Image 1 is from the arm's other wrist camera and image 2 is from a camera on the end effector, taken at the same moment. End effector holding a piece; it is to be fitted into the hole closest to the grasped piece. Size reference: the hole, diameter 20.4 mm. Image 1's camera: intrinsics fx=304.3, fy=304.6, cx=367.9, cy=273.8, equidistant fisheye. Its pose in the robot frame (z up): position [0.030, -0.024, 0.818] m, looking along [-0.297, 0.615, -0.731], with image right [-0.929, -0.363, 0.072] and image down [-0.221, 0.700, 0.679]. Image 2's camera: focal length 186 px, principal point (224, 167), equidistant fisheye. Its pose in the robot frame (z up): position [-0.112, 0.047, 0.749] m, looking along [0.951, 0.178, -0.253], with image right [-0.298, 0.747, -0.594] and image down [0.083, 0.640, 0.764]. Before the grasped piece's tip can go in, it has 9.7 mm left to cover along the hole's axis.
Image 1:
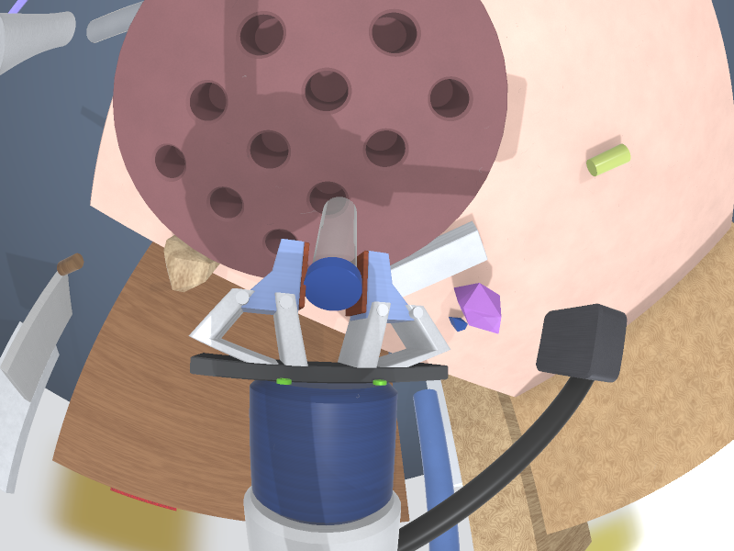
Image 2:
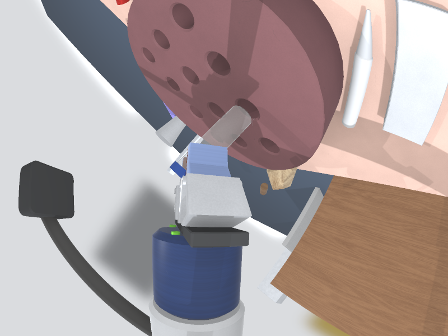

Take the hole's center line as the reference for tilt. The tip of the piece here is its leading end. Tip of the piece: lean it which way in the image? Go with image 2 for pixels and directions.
Left

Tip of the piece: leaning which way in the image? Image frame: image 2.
Right

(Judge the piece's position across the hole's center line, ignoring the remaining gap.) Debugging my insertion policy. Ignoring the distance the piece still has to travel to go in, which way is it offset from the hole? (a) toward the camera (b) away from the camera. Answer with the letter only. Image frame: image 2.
a

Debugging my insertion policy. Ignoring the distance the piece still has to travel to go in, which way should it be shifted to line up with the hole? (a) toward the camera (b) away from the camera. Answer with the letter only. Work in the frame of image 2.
b
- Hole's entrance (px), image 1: (327, 200)
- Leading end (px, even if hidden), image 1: (339, 211)
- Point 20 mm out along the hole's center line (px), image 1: (326, 220)
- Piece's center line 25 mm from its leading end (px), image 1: (337, 235)
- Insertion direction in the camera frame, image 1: [-0.07, -0.68, 0.73]
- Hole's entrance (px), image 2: (247, 110)
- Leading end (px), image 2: (242, 114)
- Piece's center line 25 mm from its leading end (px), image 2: (219, 137)
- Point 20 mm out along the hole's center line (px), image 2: (232, 127)
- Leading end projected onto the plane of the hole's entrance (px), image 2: (249, 106)
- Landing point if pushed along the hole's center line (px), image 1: (339, 202)
